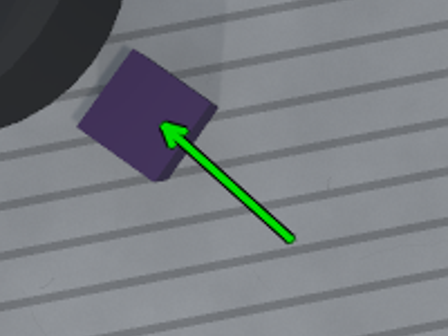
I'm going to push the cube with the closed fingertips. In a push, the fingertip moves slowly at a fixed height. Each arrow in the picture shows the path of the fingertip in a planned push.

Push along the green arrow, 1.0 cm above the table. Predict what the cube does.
It slides along with almost no turn.
